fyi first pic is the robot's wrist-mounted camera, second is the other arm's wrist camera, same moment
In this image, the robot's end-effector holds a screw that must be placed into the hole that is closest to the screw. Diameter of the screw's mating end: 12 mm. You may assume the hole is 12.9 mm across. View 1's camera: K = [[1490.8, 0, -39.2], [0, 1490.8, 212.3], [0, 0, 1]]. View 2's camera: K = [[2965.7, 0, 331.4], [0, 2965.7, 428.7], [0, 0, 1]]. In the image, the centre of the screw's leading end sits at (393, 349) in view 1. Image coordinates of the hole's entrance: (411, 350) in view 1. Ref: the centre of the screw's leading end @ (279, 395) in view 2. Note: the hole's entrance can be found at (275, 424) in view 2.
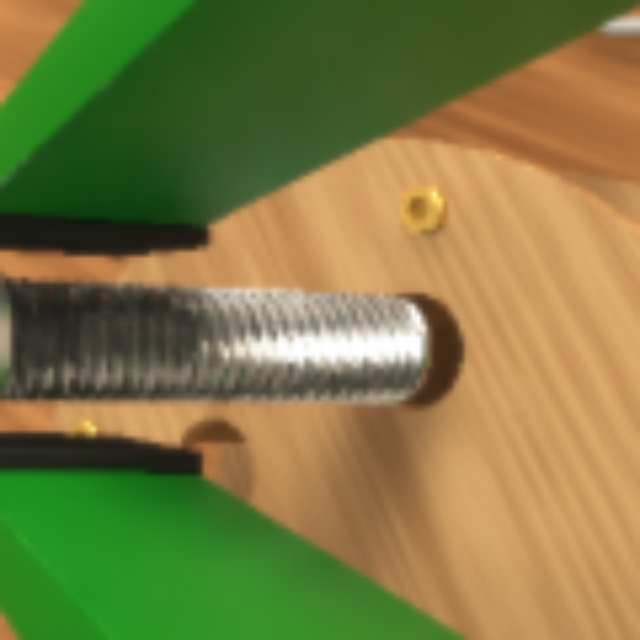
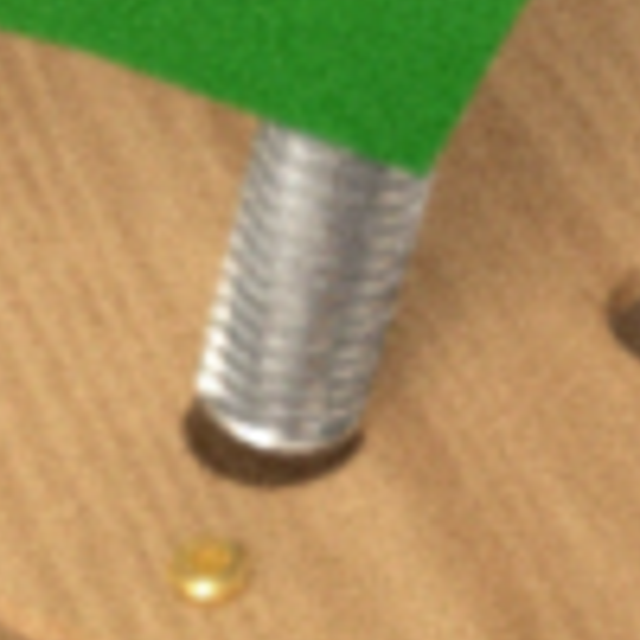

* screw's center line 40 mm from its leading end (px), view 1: (77, 341)
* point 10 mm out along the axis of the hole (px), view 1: (356, 347)
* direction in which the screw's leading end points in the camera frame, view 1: [0.90, 0.06, 0.44]
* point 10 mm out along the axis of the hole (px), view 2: (270, 313)
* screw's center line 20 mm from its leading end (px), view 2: (340, 169)
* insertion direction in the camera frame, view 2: [0.02, 0.74, 0.67]
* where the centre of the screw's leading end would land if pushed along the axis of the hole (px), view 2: (280, 425)
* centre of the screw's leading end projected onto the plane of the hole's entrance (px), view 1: (408, 350)
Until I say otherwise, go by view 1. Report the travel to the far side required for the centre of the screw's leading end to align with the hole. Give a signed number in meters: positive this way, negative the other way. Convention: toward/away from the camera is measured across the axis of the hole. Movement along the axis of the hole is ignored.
-0.0004
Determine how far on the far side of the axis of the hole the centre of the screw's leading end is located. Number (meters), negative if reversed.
0.0004
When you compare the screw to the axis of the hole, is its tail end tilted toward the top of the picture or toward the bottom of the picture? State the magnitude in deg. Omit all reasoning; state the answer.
down, 1°
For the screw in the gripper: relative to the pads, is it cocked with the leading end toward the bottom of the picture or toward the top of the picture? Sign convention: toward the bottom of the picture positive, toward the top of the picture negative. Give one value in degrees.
-1
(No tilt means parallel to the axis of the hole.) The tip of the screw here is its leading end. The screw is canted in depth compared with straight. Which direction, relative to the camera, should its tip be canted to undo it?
Away from the camera
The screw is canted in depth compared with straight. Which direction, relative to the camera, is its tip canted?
Toward the camera
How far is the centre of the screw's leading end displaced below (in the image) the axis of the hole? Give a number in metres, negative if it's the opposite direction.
0.0000
